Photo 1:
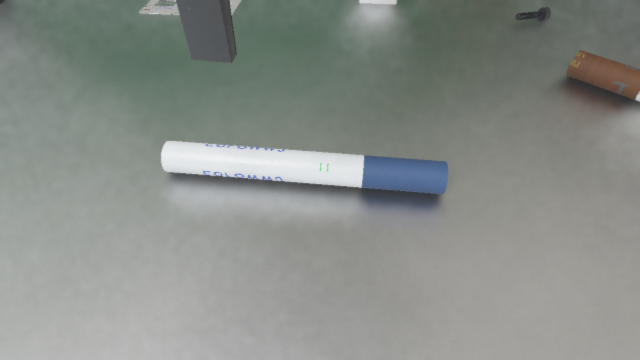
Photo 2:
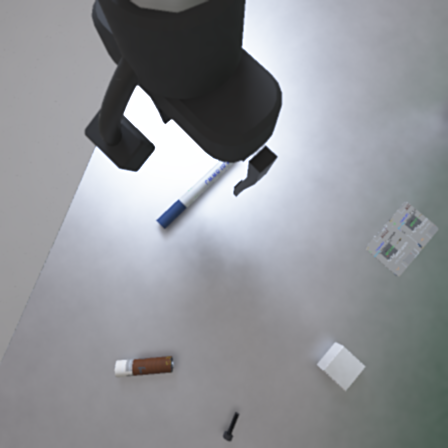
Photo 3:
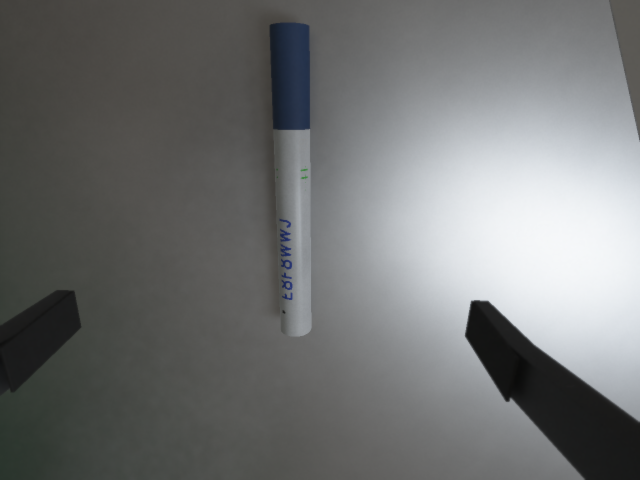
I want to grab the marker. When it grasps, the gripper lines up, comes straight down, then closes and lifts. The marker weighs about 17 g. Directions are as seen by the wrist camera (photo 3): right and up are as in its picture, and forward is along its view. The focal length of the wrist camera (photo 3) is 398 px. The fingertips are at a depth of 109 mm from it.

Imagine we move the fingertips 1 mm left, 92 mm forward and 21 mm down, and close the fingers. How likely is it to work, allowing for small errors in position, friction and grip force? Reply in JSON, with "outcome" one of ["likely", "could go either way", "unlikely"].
{"outcome": "could go either way"}

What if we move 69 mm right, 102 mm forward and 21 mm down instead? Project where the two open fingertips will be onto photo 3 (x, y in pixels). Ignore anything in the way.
[326, 316] and [526, 320]

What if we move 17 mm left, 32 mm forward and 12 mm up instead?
[85, 260] and [386, 267]

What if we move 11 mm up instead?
[78, 270] and [467, 279]

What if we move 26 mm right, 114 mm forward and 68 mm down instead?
[249, 395] and [439, 399]
